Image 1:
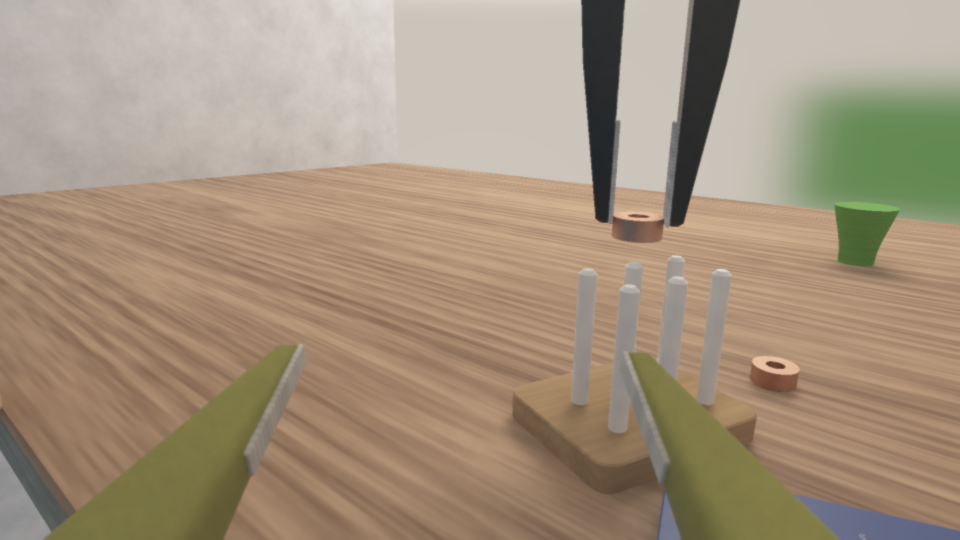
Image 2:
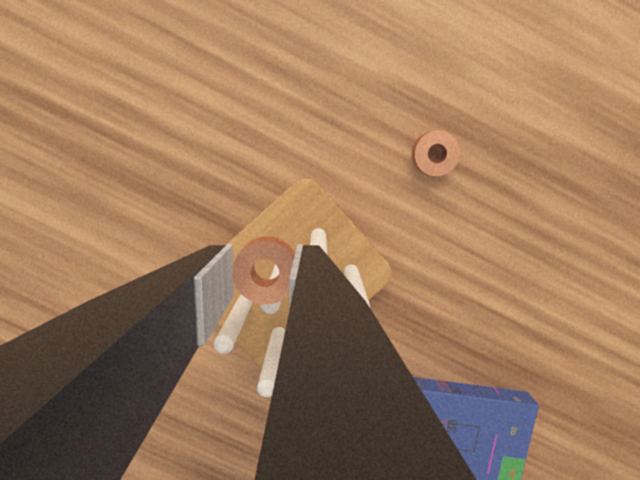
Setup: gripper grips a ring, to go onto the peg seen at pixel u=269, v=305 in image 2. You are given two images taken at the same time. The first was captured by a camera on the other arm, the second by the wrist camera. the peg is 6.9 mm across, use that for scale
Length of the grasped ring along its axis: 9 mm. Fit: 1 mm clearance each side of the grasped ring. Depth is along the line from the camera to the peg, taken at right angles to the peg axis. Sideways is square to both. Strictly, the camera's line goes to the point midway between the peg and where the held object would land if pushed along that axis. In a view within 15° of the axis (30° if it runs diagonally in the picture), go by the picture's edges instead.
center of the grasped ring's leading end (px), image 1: [636, 237]
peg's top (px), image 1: [634, 262]
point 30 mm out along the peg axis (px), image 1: [641, 187]
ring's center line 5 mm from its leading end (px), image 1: [637, 225]
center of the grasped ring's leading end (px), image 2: [267, 266]
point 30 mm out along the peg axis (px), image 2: [258, 338]
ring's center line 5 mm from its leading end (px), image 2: [266, 270]
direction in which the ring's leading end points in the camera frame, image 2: [0.00, -0.18, 0.98]
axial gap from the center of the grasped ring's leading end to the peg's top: 6.8 mm
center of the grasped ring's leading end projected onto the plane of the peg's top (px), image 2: [270, 261]
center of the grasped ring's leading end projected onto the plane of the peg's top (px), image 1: [635, 253]
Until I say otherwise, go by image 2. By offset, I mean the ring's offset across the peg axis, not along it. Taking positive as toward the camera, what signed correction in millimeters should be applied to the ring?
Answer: -15.1 mm
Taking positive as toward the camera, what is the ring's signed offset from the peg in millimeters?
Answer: +15.1 mm
